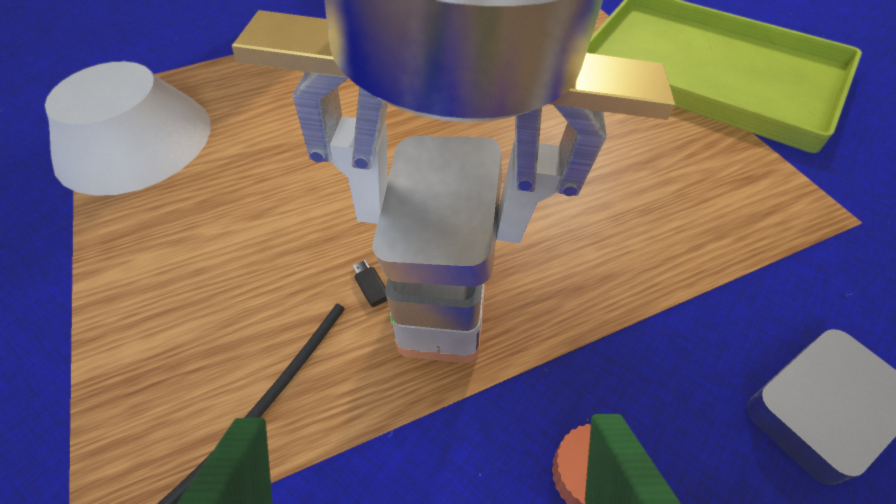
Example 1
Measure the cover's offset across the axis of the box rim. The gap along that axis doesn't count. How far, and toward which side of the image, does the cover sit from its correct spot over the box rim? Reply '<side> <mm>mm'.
right 2.9mm
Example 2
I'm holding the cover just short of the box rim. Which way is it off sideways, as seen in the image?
Right.
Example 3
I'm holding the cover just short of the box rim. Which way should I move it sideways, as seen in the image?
Left.
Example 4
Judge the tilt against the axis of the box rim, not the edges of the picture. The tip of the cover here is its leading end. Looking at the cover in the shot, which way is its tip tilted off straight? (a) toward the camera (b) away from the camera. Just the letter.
b
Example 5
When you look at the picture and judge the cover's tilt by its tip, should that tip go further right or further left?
The tip should go further left.
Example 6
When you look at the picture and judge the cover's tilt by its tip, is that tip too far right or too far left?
The tip is too far right.
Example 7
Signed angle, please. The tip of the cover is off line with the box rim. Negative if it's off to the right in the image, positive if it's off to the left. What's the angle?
-5.7°
